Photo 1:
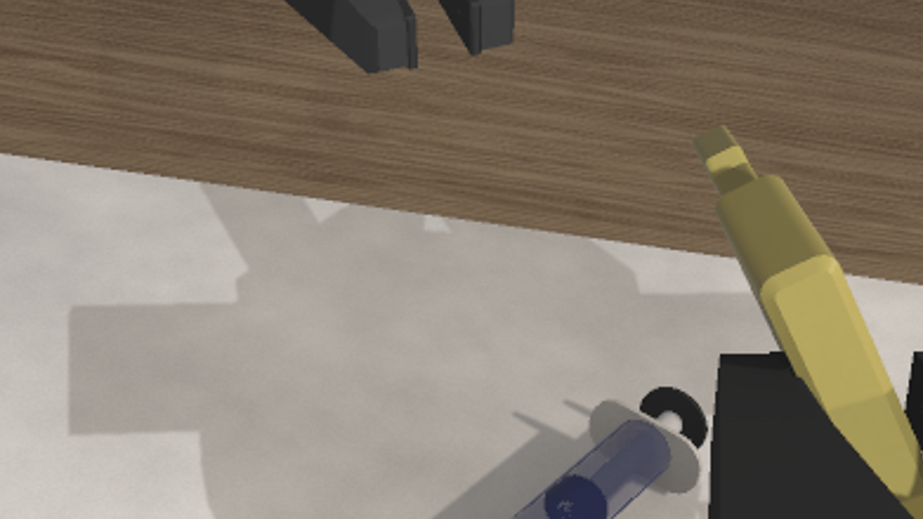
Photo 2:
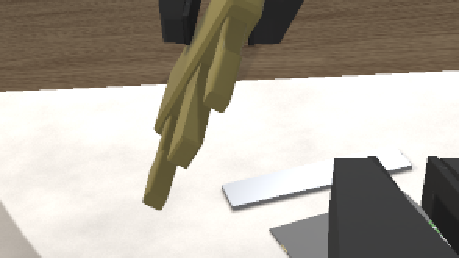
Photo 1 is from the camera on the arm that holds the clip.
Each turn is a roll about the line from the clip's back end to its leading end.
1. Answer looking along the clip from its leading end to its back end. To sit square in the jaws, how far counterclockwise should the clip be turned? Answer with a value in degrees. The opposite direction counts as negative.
+29
